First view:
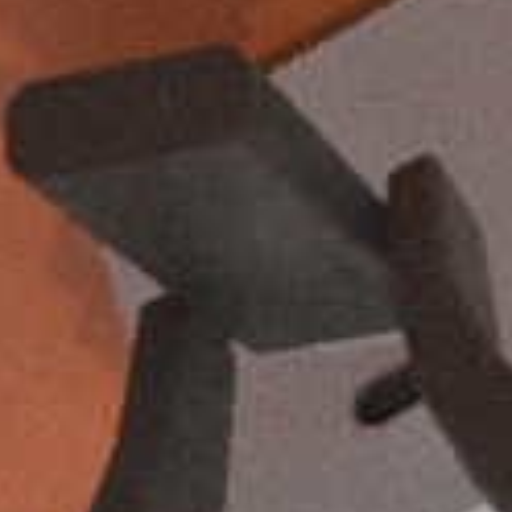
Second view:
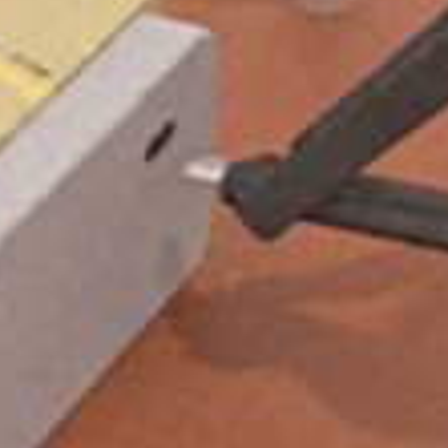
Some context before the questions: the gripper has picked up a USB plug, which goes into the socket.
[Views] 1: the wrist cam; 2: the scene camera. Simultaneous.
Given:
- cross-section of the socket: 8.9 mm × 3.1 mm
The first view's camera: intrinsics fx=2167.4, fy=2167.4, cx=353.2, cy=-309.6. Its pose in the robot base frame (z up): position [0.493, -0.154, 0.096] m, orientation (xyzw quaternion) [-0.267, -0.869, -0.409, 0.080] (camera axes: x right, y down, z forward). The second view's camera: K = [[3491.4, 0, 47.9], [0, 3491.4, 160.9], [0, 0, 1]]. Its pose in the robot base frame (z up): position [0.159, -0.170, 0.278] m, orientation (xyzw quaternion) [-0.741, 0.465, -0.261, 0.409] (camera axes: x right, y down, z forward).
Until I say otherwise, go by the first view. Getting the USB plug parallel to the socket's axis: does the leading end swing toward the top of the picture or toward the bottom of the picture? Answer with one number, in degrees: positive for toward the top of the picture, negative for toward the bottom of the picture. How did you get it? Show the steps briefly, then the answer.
Leading end at [368, 327]
30 mm back along its center line: [222, 197]
If it were straight, that would be at [184, 163]
The difference has a component of 39.1 px toward the bottom of the picture
At about 16.21 px/mm, that's 39.1 / 16.21 = 2.4 mm
Its tail end leans asin(2.4 / 30) = 5° that way, so its leading end points toward the top of the picture
Final answer: -5

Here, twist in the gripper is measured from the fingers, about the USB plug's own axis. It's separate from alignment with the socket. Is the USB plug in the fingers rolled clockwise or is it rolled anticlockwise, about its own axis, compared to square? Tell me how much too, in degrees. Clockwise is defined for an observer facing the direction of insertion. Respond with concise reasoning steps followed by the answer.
Across its leading end, its midline runs from [311, 337] to [425, 318]
Square in the fingers, that would run from [315, 354] to [420, 301]
So it's rolled about 17° clockwise
Final answer: clockwise, 17°

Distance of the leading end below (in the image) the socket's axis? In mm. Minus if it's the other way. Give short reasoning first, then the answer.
Leading end at [368, 327], socket at [408, 385]
Gap along the axis ≈ 5.7 mm
Pushed straight in, it lands at [396, 353]
Its miss has a component of 33.7 px toward the top of the picture
Scale that way ≈ 14.05 px/mm
Offset = 33.7 / 14.05 = 2.4 mm
Final answer: -2.4

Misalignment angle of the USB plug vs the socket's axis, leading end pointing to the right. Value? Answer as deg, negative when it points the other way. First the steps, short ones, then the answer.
Leading end at [368, 327]
30 mm back along its center line: [222, 197]
If it were straight, that would be at [184, 163]
The difference has a component of 38.5 px to the right
At about 15.83 px/mm, that's 38.5 / 15.83 = 2.4 mm
Its tail end leans asin(2.4 / 30) = 5° that way, so its leading end points to the left
Final answer: -5

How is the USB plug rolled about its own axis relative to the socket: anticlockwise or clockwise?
clockwise

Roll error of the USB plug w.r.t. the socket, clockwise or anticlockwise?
clockwise

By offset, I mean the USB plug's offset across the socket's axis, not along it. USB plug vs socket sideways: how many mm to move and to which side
0.8 mm, right
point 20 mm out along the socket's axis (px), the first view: [299, 290]
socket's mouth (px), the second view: [159, 141]
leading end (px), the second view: [196, 168]
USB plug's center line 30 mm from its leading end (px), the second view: [399, 210]
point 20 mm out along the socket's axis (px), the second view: [295, 179]
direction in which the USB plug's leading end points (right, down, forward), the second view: [-0.86, -0.18, 0.48]
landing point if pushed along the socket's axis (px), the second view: [159, 158]
